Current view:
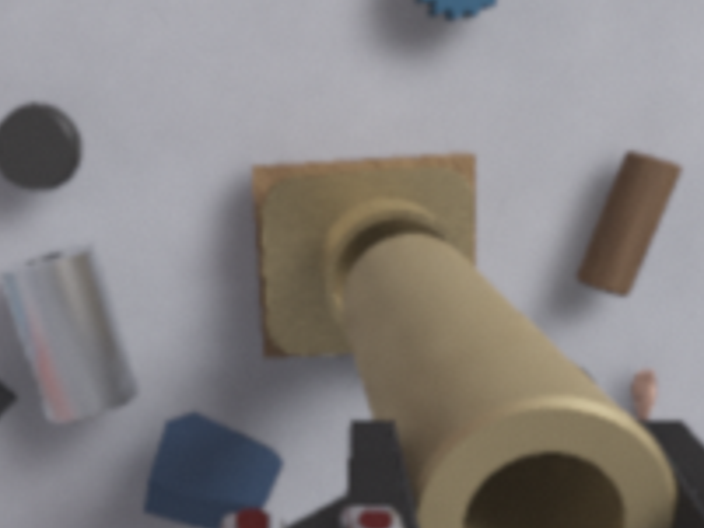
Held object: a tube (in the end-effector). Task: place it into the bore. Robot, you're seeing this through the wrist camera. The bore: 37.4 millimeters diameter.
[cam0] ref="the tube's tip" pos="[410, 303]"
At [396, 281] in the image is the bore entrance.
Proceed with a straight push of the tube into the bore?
Yes. It's lined up and straight, so guide it straight in.
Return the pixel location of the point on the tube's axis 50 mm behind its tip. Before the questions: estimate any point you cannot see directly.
[440, 353]
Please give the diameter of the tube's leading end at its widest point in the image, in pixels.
139 px
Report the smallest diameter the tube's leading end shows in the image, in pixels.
131 px
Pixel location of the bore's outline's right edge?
[458, 281]
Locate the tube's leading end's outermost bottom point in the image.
[407, 368]
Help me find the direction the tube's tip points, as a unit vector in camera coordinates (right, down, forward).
[0.01, -0.32, 0.95]
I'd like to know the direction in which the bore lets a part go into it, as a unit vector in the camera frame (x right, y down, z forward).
[0.00, -0.31, 0.95]
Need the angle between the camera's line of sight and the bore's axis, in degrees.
13°
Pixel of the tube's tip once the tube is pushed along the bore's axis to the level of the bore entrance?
[395, 281]
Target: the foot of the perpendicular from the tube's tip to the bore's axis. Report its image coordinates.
[410, 303]
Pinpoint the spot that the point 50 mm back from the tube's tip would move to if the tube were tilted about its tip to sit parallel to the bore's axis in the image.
[441, 351]
